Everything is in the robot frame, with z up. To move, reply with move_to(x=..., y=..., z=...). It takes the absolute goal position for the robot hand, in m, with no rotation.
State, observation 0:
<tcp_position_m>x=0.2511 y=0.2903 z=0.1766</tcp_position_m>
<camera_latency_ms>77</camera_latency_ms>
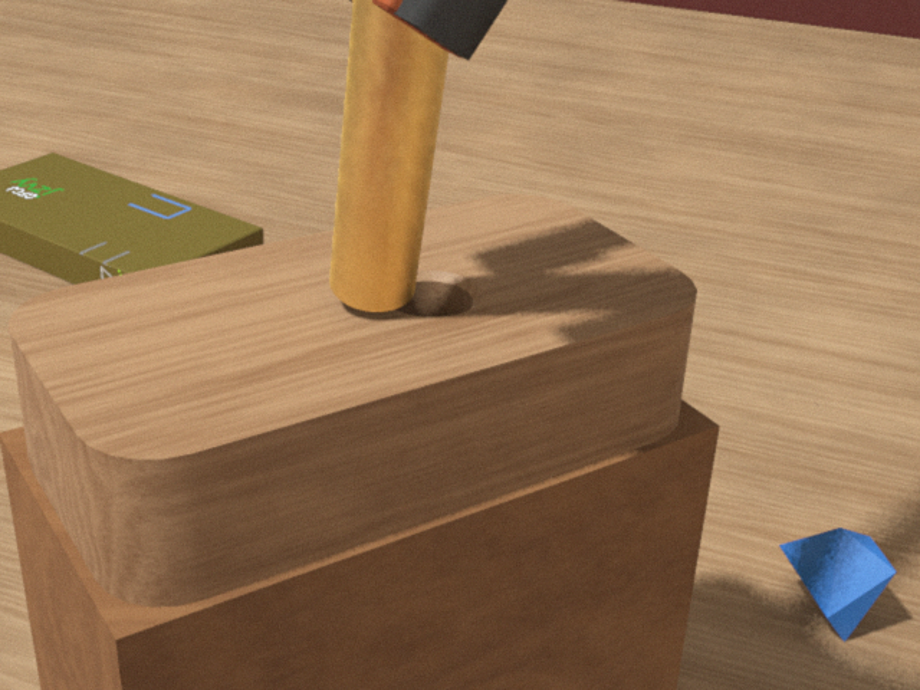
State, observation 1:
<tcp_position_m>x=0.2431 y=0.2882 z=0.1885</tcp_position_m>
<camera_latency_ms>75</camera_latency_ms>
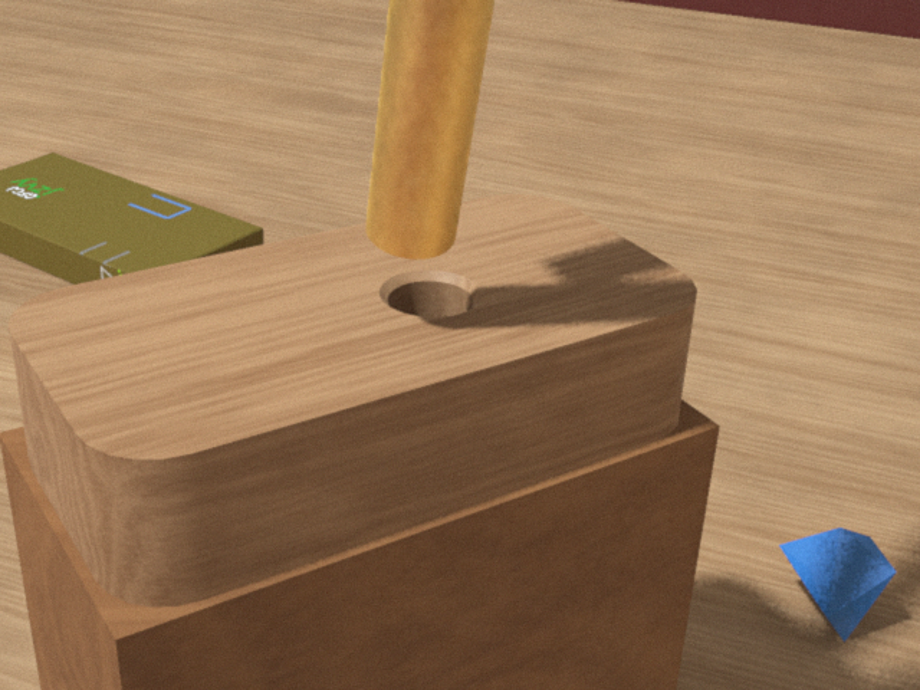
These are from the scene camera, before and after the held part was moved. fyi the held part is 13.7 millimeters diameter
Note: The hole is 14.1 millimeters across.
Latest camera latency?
75 ms

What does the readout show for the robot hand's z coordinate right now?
0.1885 m

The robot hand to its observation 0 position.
move_to(x=0.2511, y=0.2903, z=0.1766)

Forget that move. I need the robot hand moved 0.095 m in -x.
move_to(x=0.1481, y=0.2882, z=0.1885)
